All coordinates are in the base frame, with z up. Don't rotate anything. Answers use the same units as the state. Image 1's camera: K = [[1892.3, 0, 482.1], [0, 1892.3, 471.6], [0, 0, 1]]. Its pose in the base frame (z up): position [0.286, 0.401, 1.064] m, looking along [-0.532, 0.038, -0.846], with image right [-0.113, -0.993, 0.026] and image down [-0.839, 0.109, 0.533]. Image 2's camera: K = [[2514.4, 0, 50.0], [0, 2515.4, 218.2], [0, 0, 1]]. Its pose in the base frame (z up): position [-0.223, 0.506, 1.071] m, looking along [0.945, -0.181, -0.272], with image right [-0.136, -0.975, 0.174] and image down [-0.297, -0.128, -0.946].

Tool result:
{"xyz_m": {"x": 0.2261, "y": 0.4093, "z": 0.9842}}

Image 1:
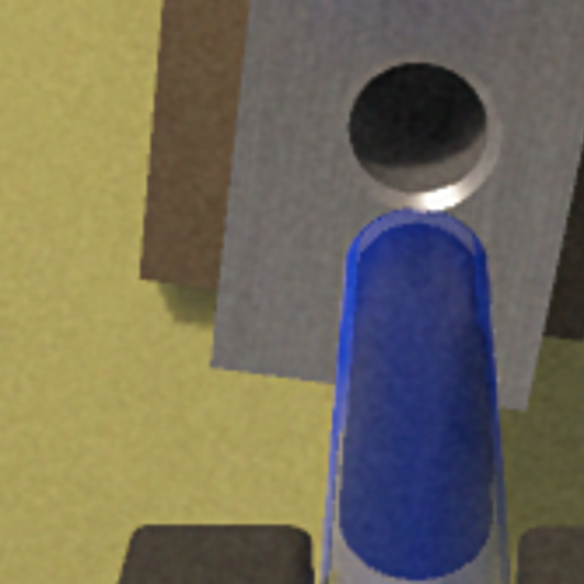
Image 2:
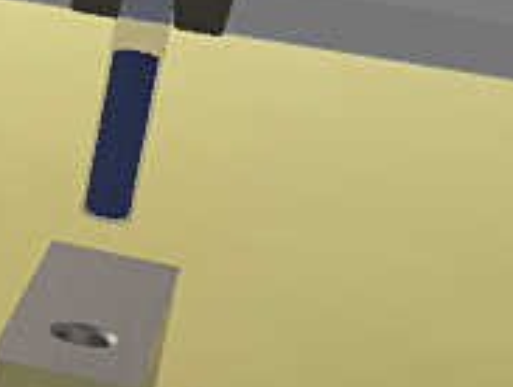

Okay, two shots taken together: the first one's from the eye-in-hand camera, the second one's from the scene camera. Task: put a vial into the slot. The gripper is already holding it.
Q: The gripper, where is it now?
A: {"x": 0.2261, "y": 0.4093, "z": 0.9842}
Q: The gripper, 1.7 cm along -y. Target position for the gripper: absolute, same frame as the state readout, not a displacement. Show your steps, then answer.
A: Now at {"x": 0.2261, "y": 0.4093, "z": 0.9842}
Move by {"x": 0.0000, "y": -0.0170, "z": 0.0000}
x: 0.2261 + 0.0000 = 0.2261
y: 0.4093 - 0.0170 = 0.3923
z: 0.9842 + 0.0000 = 0.9842
Final answer: {"x": 0.2261, "y": 0.3923, "z": 0.9842}
